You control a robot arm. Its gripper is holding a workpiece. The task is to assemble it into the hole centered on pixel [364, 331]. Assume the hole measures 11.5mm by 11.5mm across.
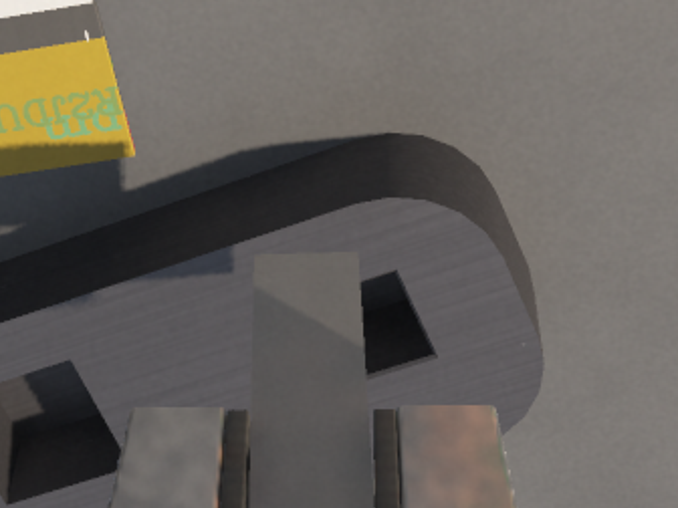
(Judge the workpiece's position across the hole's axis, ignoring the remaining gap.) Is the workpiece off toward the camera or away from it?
toward

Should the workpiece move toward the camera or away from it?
away

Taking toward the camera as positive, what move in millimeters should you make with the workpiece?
-14.0 mm

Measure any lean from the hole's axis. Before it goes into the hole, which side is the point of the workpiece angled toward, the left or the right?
It's angled toward the left.

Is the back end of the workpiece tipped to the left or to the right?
right

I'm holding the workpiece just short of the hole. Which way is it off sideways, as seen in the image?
Left.

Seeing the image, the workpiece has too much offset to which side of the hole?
The left

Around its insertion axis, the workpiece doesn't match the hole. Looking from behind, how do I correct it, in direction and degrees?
Counter-clockwise by 21°
